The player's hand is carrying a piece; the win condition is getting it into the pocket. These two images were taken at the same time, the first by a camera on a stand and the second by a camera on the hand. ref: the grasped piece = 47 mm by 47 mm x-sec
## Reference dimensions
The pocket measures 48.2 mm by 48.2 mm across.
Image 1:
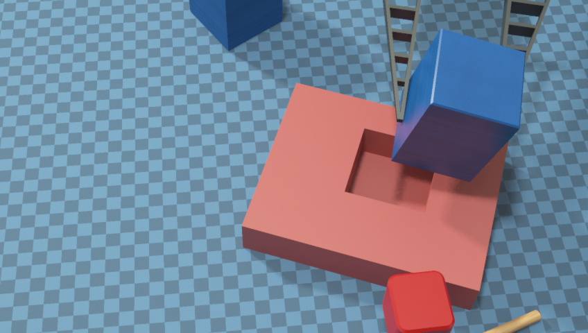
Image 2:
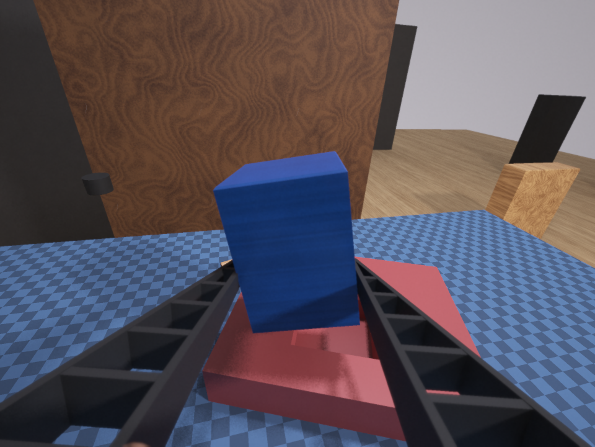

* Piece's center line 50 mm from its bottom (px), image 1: (467, 93)
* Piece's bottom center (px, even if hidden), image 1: (434, 136)
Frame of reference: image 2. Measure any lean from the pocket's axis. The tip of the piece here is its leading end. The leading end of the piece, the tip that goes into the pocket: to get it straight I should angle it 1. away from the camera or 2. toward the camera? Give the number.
1
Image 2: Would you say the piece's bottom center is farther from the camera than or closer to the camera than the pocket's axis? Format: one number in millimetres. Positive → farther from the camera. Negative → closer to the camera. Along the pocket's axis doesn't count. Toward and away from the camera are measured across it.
-12.9
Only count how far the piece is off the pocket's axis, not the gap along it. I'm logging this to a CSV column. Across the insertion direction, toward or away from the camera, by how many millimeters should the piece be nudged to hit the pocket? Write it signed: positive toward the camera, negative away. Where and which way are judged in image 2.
-12.9
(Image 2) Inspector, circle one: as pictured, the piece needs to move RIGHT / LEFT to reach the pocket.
Right
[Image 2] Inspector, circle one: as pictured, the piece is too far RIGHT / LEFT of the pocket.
Left
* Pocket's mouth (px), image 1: (393, 169)
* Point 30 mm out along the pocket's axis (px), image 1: (399, 140)
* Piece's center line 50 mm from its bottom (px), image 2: (291, 205)
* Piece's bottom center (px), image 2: (306, 296)
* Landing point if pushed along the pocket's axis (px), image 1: (428, 160)
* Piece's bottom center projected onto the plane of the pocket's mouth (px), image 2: (304, 328)
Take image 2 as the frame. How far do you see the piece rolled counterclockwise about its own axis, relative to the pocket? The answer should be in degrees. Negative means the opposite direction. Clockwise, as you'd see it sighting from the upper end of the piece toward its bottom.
6
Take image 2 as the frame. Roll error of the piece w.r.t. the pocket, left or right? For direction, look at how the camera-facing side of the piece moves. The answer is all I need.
Right
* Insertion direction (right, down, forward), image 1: [-0.02, 0.55, 0.83]
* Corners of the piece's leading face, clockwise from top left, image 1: (402, 93), (475, 113), (468, 181), (392, 160)
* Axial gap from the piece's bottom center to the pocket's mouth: 24.3 mm
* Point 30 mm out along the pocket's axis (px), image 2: (344, 277)
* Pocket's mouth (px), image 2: (337, 316)
